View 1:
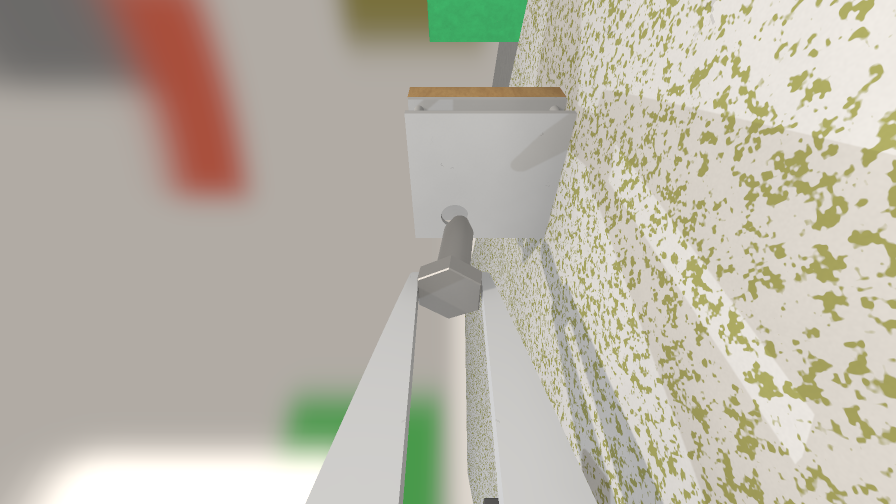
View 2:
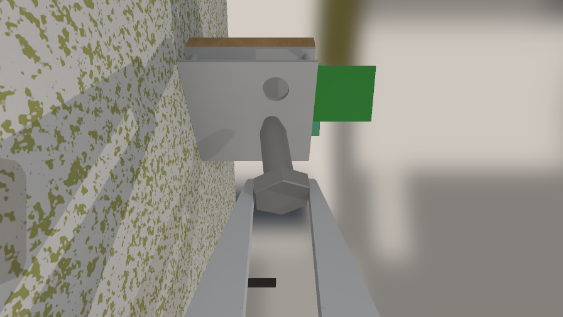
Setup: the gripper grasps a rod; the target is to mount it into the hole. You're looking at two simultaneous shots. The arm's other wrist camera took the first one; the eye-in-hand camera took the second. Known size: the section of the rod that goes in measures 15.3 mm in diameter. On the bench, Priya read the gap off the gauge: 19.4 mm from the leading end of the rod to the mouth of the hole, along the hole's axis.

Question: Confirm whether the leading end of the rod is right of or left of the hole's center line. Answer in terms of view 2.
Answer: Left

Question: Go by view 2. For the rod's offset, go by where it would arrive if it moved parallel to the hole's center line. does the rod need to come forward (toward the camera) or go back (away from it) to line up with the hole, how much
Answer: forward, 11 mm

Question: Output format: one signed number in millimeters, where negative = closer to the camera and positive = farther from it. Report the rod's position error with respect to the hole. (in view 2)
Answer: 11

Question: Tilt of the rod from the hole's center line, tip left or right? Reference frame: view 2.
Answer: Left

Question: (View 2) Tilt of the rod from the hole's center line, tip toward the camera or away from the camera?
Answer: Toward
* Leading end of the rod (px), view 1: [460, 222]
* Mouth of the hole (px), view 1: [454, 216]
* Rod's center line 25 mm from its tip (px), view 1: [455, 251]
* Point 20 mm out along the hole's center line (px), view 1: [455, 238]
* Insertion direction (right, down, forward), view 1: [0.00, -0.69, 0.72]
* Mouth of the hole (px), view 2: [275, 89]
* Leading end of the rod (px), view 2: [271, 122]
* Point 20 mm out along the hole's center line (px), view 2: [275, 107]
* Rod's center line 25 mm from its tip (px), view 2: [275, 153]
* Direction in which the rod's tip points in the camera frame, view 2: [-0.11, -0.76, 0.64]
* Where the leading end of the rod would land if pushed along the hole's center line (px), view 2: [272, 104]
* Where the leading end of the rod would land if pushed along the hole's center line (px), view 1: [459, 201]

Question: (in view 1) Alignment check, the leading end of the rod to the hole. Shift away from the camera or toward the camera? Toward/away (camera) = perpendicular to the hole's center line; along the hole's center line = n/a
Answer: Away

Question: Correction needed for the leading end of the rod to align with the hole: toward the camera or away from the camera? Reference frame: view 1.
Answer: Away

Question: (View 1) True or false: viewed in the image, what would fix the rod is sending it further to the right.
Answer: False

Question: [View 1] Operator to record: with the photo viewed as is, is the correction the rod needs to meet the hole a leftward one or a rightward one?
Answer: Leftward
